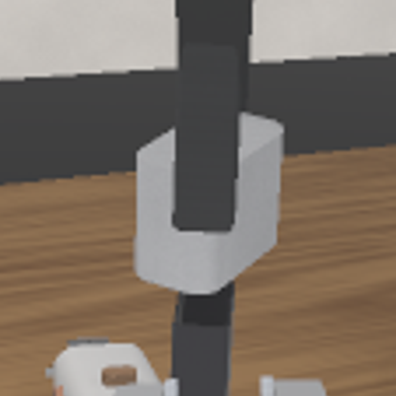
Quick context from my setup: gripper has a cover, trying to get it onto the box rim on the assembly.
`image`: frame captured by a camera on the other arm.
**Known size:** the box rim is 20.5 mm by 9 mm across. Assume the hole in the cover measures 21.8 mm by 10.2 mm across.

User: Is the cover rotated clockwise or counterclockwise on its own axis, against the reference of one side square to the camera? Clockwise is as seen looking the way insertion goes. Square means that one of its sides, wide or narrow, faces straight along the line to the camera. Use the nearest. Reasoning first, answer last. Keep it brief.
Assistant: Across its leading end, its midline runs from [168, 245] to [247, 268]
Square to the camera, that would run from [161, 254] to [253, 258]
So it's rolled about 28° clockwise
Final answer: clockwise
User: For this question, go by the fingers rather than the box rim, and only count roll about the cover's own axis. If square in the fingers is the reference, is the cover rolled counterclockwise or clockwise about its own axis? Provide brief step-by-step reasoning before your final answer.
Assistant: Across its leading end, its midline runs from [168, 245] to [247, 268]
Square in the fingers, that would run from [161, 253] to [253, 259]
So it's rolled about 26° clockwise
Final answer: clockwise
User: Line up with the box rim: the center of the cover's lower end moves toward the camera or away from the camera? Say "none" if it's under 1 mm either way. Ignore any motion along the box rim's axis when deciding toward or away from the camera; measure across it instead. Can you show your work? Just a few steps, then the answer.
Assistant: Leading end at [207, 256], box rim at [204, 302]
Gap along the axis ≈ 5.8 mm
Pushed straight on, it lands at [206, 290]
Its miss has a component of 12.6 px away from the camera
Scale that way ≈ 2.4 px/mm
Offset = 12.6 / 2.4 = 5.2 mm
Final answer: toward
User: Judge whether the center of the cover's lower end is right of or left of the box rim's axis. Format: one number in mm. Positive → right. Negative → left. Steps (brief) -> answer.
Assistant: Leading end at [207, 256], box rim at [204, 302]
Gap along the axis ≈ 5.8 mm
Pushed straight on, it lands at [206, 290]
Its miss has a component of 0.8 px right
Scale that way ≈ 6.19 px/mm
Offset = 0.8 / 6.19 = 0.1 mm
Final answer: 0.1
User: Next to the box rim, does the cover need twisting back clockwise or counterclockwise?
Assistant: counterclockwise
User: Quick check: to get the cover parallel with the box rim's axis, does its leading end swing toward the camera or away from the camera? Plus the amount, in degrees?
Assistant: toward, 5 degrees
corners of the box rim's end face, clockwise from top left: [181, 276], [235, 280], [229, 330], [171, 326]
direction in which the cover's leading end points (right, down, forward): [-0.06, 0.83, 0.56]
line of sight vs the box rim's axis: 67 degrees
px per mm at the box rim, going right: 6.2
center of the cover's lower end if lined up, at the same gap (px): [206, 269]
